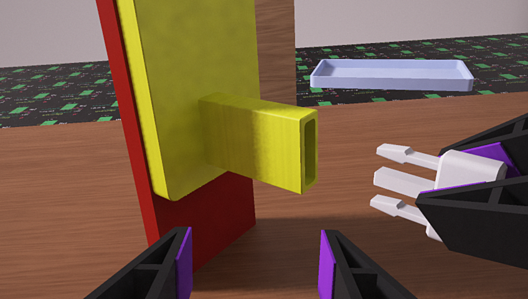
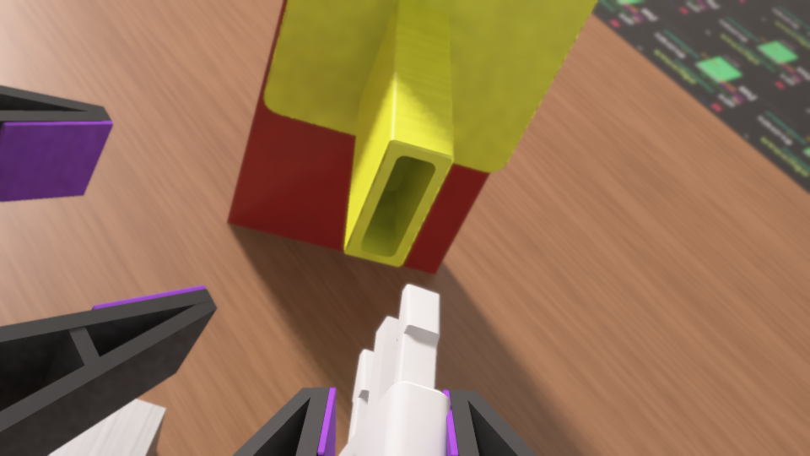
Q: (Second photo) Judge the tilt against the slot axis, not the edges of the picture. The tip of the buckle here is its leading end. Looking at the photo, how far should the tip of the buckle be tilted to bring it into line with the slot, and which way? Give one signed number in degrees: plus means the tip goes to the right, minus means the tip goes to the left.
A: -3°
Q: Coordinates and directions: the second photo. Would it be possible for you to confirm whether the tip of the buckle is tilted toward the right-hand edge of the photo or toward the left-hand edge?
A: It is tilted toward the right-hand edge.
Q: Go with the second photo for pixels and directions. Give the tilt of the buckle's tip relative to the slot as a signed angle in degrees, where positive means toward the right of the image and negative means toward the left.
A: +3°
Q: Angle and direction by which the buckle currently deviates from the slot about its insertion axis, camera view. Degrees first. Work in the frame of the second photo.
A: 4° clockwise
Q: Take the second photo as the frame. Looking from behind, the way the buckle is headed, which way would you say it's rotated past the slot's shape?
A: Clockwise.
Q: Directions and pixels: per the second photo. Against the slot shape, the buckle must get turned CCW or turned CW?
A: CCW
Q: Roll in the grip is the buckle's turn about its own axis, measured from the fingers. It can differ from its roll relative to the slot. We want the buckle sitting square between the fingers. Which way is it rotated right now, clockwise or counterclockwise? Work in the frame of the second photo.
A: Right now it's rotated clockwise, by 22°.
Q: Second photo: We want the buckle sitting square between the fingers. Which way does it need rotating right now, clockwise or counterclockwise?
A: It needs rotating counterclockwise, by 22°.
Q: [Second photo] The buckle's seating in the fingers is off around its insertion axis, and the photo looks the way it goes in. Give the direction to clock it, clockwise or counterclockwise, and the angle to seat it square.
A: counterclockwise, 22°
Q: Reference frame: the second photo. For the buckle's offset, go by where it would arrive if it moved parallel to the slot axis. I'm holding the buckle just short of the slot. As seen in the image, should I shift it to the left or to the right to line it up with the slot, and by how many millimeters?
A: To the left, 1.0 mm
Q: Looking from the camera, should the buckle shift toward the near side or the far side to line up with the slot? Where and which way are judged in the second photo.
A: Near side
